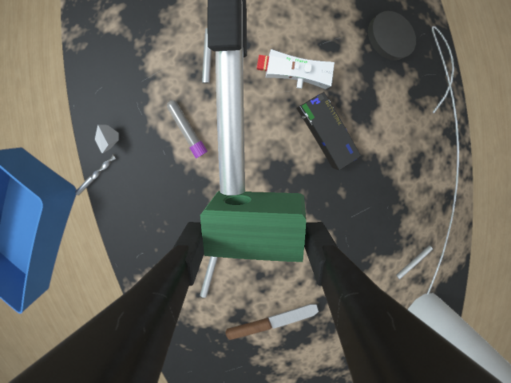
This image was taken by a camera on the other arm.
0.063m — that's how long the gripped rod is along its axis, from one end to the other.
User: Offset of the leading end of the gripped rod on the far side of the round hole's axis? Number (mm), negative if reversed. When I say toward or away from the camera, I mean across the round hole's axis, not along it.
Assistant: -2.7
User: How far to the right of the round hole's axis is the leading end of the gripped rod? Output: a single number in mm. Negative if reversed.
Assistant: -1.5
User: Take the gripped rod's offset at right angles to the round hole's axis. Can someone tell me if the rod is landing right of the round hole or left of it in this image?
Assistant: It's landing left of it.
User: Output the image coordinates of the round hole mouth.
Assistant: (237, 199)
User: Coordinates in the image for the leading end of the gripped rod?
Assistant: (232, 190)
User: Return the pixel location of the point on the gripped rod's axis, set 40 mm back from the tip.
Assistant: (229, 70)
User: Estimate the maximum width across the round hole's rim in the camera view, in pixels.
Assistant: 25 px
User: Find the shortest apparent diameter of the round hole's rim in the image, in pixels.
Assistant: 9 px
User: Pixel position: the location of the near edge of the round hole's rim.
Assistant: (237, 204)
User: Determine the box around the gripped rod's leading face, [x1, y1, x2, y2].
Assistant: [220, 186, 245, 195]
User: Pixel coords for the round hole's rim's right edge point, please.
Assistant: (249, 199)
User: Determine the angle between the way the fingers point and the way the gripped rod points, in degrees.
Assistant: 0 degrees
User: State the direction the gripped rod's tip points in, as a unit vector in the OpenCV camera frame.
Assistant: [0.01, 0.94, 0.34]
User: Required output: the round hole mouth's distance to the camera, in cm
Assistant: 10.1 cm
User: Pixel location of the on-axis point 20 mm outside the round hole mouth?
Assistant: (235, 143)
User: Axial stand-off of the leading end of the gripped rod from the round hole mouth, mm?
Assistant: 4.4 mm
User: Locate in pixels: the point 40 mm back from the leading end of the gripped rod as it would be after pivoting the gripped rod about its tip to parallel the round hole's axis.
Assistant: (229, 70)
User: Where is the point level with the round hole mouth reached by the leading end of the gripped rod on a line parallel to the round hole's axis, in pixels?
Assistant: (233, 202)
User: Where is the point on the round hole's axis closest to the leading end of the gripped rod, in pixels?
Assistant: (236, 188)
